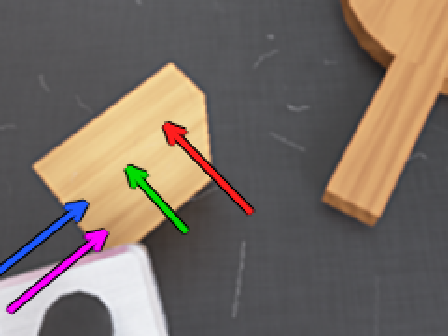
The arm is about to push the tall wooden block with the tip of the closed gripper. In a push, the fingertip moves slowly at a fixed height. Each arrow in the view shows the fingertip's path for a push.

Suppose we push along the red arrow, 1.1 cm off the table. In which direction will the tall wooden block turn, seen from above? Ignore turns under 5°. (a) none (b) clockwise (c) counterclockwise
c
